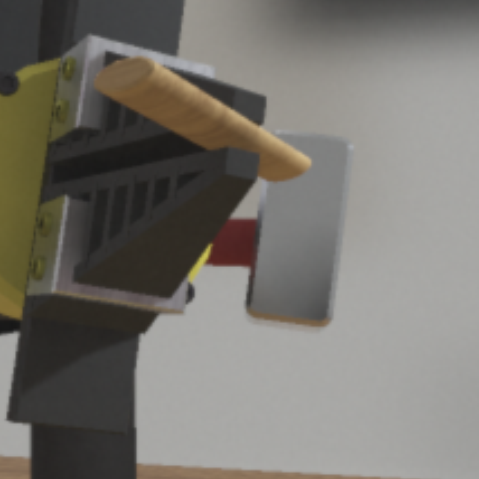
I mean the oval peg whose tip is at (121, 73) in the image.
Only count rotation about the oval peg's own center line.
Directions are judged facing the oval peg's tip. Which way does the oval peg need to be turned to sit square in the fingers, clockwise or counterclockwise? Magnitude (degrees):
Clockwise, 13.2 degrees
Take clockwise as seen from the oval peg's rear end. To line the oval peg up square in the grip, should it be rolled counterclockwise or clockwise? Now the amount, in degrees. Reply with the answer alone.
Counterclockwise, 13.2 degrees
